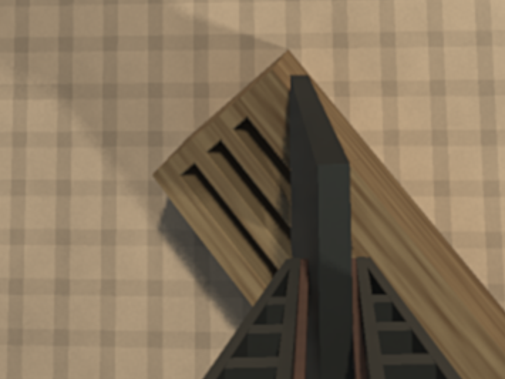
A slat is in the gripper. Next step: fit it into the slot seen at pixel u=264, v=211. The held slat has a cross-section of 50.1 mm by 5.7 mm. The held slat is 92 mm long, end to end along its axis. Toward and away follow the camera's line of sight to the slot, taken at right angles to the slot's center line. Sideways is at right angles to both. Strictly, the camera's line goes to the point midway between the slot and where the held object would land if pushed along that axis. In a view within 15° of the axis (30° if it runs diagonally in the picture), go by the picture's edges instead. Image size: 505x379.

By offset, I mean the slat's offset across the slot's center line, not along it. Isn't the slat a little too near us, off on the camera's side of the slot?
Yes
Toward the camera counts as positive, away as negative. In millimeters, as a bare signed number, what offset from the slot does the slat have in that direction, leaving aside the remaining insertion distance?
20.2
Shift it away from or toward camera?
Away
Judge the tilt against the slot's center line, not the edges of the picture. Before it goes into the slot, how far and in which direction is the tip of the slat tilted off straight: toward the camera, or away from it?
6° away from the camera
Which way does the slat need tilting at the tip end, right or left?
Right
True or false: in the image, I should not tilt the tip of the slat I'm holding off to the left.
True
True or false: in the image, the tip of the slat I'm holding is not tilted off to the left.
False
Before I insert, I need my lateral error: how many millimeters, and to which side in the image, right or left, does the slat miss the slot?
4.5 mm, right
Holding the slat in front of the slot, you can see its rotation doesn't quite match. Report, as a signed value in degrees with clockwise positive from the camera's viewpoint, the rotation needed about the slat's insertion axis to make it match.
-40 degrees
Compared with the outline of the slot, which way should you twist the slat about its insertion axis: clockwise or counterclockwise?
Twist it counterclockwise.
